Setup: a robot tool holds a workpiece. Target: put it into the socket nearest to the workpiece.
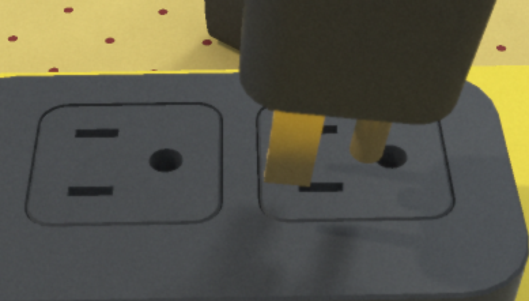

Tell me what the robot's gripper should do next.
Swing the workpiece's back end 6° left and 8° away from the camera, pivoting on its tip. Twist it 3° counterclockwise, as seen from its back end. Move the workpiece 0.42 cm right and 0.87 cm away from the camera. Then guide it straight in.
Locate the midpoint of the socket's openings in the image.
[352, 157]
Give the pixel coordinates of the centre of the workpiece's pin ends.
[324, 148]
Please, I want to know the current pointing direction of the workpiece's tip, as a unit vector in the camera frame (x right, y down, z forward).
[-0.09, 0.47, 0.88]
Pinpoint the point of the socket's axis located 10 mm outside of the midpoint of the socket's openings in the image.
[356, 106]
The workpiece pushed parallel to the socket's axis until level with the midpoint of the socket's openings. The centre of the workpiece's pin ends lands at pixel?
[321, 195]
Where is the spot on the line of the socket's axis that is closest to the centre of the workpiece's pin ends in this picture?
[356, 109]
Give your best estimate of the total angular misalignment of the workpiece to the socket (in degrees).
10°
